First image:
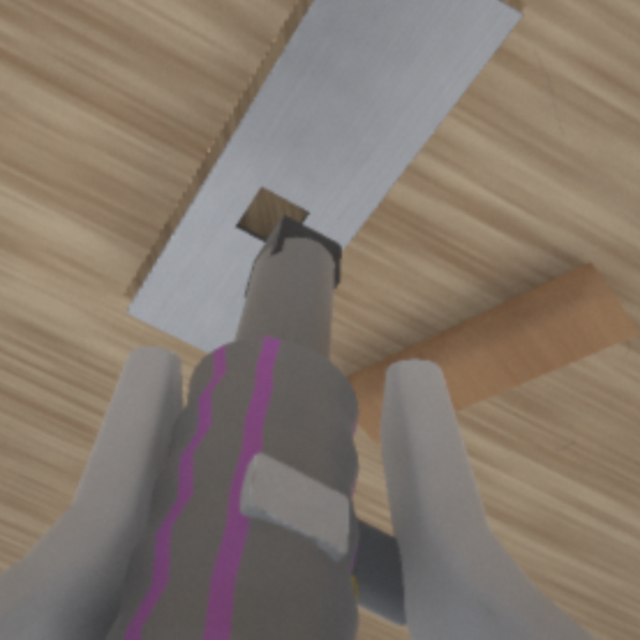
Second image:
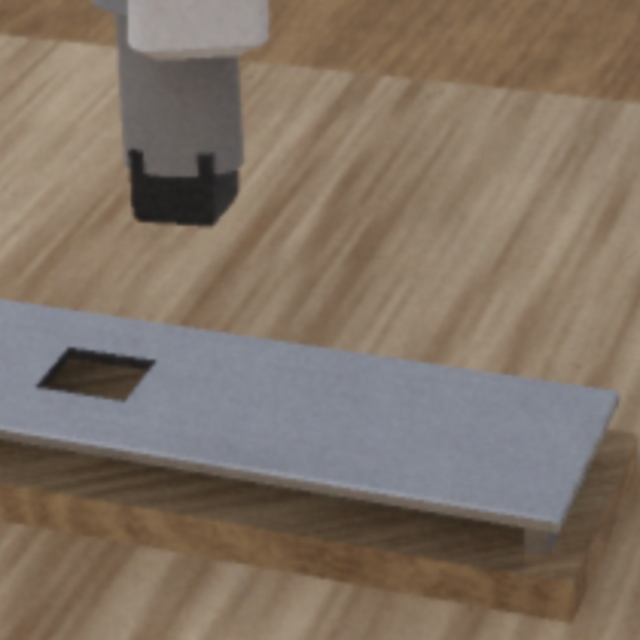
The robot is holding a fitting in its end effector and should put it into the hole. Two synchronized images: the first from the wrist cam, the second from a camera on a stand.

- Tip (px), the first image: [297, 248]
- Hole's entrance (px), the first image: [272, 219]
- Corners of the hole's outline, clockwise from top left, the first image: [261, 186], [310, 212], [282, 252], [234, 227]
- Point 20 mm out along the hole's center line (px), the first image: [263, 280]
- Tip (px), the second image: [186, 211]
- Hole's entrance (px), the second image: [96, 373]
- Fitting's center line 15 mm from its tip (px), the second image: [180, 102]
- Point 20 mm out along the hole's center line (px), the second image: [91, 236]
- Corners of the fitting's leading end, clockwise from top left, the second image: [161, 197], [234, 201], [212, 227], [138, 222]
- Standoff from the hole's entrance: 25.4 mm
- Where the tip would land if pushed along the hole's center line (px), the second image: [191, 388]
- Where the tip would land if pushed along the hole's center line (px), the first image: [301, 175]
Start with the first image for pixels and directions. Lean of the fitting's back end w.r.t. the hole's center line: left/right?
Left
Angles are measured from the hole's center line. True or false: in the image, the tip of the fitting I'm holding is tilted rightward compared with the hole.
True
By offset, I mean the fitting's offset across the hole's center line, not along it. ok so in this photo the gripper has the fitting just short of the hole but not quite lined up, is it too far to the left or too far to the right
too far to the right
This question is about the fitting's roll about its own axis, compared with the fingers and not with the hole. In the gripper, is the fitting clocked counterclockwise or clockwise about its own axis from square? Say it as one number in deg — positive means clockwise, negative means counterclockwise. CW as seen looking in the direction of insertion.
+26
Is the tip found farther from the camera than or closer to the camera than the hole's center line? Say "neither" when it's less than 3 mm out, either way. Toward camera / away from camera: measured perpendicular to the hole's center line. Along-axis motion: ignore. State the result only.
Closer
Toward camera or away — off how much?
12.4 mm toward the camera.
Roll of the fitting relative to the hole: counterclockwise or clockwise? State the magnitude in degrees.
Counterclockwise, 2°
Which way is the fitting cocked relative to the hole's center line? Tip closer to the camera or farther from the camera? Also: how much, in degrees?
Closer, 1°
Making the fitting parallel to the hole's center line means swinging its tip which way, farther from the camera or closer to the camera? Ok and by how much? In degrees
Farther, 1°
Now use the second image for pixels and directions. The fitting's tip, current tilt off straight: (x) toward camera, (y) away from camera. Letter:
x
